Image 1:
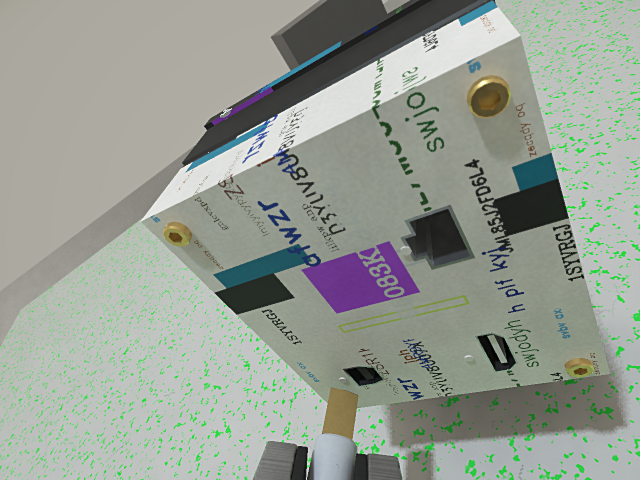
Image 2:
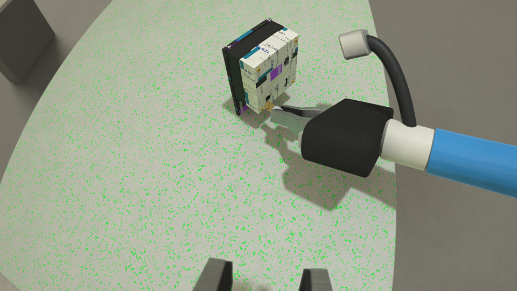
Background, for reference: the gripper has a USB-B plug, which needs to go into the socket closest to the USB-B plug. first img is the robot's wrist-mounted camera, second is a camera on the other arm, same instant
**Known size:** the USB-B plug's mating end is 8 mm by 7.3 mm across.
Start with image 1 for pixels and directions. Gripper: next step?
Swing the USB-B plug's back end 3 degrees right, pivoting on its leading end. Turn it 32 degrees counterclockwise, as seen from its back end. Move the USB-B plug 5 mm right and 4 mm towards the camera. Then slide it straight in.
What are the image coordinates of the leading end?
(344, 397)
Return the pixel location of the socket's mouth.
(365, 375)
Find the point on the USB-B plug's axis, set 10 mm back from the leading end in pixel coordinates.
(337, 435)
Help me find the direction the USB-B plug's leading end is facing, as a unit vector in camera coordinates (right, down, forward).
[0.20, -0.65, 0.73]
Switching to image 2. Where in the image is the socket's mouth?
(268, 98)
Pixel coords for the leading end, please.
(267, 103)
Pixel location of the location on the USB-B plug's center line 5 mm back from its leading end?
(270, 106)
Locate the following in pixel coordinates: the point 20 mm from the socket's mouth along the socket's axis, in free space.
(280, 107)
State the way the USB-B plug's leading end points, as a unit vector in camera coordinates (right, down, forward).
[-0.69, -0.60, 0.39]
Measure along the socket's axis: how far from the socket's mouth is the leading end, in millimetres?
4 mm
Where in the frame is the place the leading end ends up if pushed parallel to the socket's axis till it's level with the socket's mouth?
(264, 101)
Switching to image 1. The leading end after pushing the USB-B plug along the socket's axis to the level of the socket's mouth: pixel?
(345, 381)
